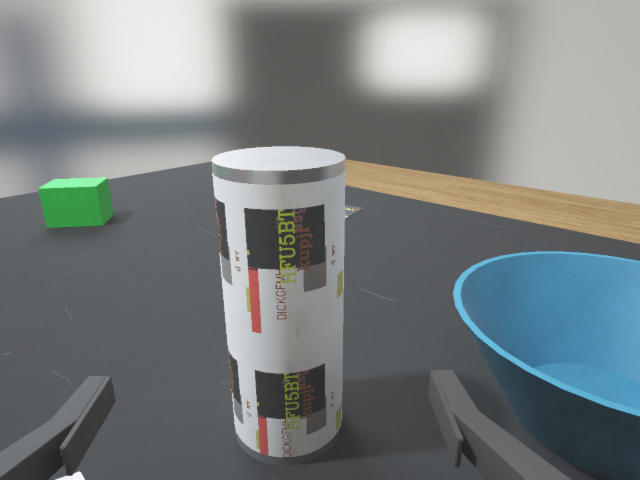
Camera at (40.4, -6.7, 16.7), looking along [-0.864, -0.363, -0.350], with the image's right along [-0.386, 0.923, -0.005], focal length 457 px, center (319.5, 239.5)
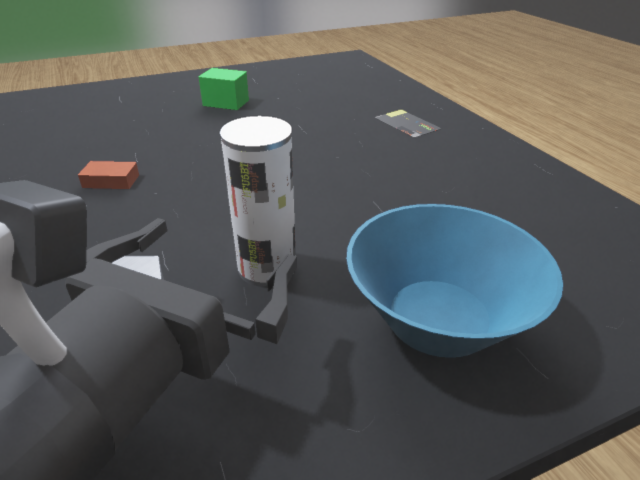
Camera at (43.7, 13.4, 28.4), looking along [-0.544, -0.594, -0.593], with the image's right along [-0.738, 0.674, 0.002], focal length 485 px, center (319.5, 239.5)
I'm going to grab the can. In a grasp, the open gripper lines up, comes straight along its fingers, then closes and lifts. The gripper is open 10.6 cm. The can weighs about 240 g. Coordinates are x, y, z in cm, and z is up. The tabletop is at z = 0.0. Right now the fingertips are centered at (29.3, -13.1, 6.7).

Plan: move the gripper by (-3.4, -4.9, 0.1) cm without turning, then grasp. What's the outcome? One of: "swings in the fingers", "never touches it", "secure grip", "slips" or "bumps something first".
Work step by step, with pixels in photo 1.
Open fingertips: (88, 310) and (330, 307)
Their height above the table: 6.8 cm
Way in: a finger hits the can at (333, 309).
Answer: bumps something first

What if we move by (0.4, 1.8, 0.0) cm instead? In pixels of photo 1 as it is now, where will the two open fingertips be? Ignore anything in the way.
(150, 411) and (485, 404)

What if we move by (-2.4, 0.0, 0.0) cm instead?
(162, 351) and (439, 346)

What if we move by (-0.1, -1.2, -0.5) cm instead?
(91, 390) and (394, 384)
